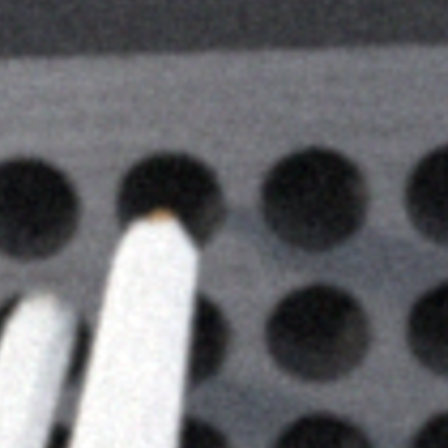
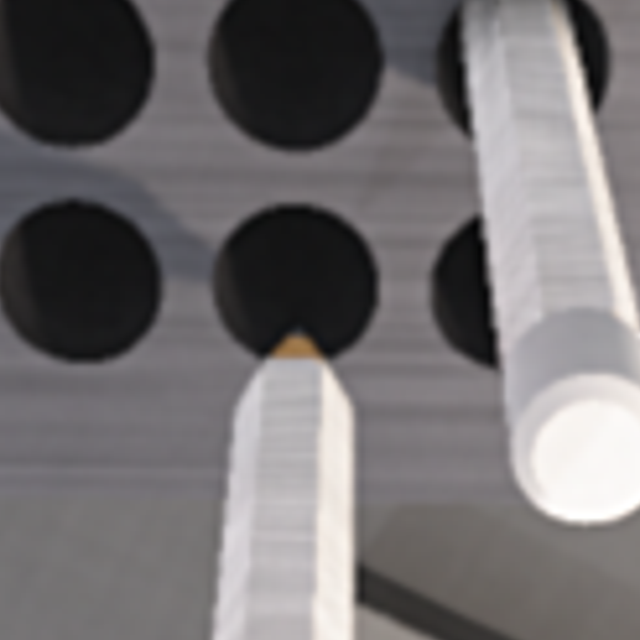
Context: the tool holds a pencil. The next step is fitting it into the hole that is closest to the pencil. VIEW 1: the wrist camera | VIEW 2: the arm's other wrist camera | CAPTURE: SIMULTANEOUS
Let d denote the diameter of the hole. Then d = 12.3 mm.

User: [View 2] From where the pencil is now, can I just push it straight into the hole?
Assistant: Yes. It's lined up and straight, so guide it straight in.
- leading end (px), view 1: (163, 213)
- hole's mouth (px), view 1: (170, 204)
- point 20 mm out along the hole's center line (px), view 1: (159, 266)
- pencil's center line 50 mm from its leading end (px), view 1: (130, 410)
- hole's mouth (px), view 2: (296, 286)
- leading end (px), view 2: (298, 335)
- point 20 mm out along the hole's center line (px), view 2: (290, 394)
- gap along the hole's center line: 6.6 mm
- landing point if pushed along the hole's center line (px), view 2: (299, 302)
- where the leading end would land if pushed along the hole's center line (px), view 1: (167, 194)

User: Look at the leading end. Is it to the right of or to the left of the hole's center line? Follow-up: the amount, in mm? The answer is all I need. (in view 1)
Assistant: left, 0.5 mm
